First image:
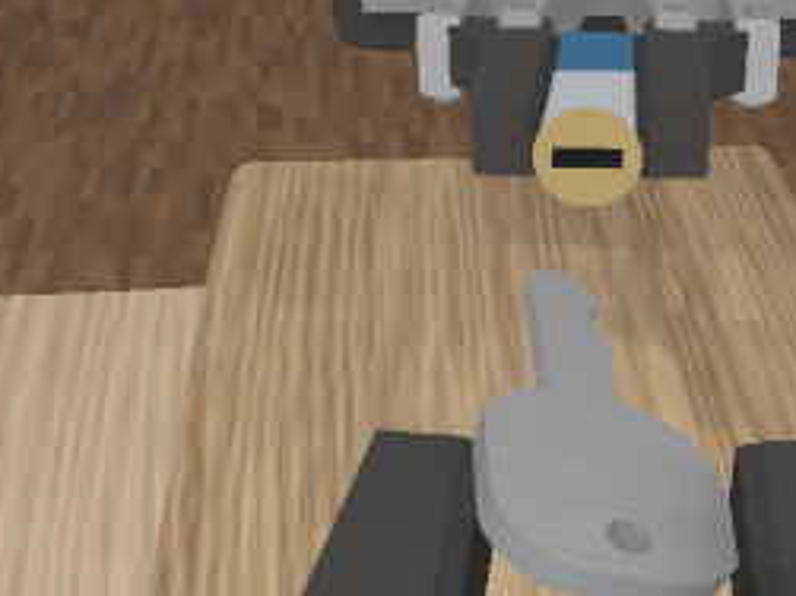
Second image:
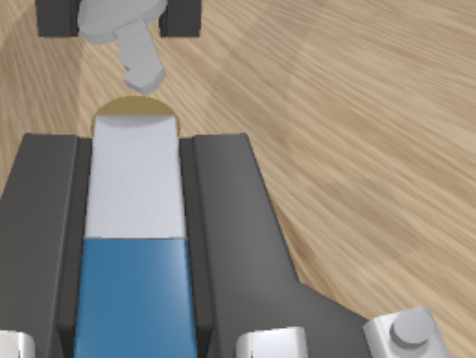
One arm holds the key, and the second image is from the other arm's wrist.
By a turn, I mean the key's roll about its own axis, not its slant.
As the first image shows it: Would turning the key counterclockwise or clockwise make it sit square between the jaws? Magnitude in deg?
Counterclockwise, 24 deg
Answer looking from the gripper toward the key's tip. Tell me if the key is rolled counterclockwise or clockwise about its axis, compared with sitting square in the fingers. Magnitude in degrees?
Clockwise, 24 deg
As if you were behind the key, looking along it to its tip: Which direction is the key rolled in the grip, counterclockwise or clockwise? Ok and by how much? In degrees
Clockwise, 24 deg
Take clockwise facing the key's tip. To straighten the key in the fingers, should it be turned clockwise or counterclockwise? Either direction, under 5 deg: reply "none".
Clockwise
